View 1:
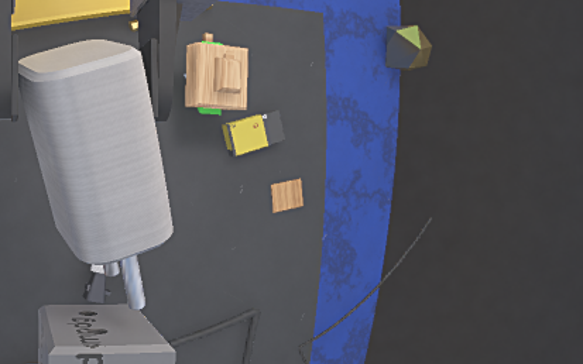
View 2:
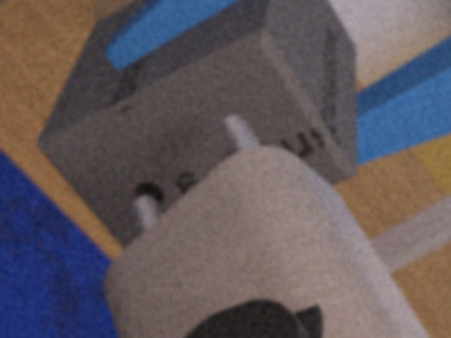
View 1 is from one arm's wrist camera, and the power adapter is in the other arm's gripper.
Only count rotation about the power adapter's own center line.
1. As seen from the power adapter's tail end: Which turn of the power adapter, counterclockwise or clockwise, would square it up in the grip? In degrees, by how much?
clockwise, 11 degrees

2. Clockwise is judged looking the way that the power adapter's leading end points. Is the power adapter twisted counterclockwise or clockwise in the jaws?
counterclockwise

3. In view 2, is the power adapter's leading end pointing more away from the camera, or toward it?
away

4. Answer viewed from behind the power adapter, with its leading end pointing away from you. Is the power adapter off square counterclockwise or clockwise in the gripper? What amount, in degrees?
counterclockwise, 11 degrees

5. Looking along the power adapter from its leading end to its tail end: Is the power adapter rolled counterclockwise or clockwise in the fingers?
clockwise
